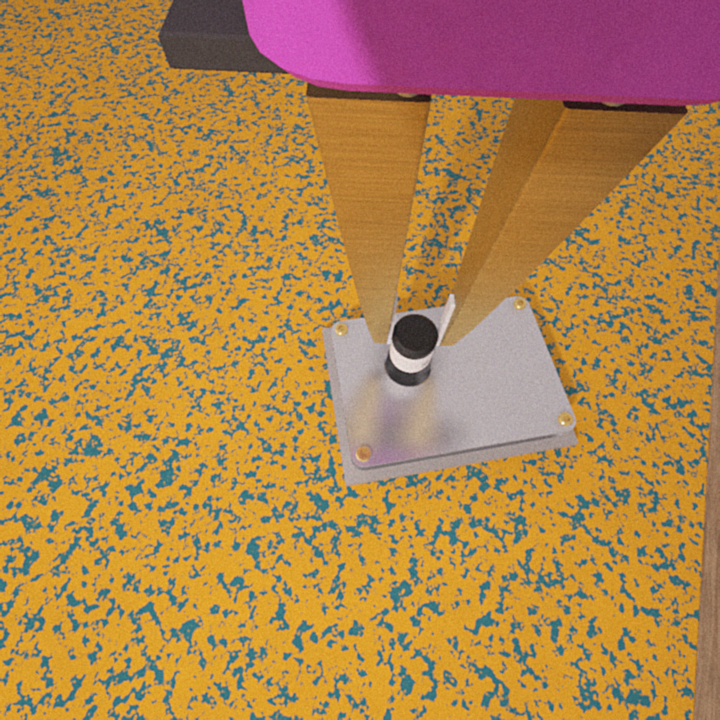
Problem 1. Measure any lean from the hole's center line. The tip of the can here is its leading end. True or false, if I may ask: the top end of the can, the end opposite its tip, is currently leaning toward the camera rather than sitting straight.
True

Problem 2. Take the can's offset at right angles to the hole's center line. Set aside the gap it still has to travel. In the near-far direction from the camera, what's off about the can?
It's too far from the camera.

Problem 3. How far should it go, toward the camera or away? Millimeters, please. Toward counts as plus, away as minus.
+3.5 mm
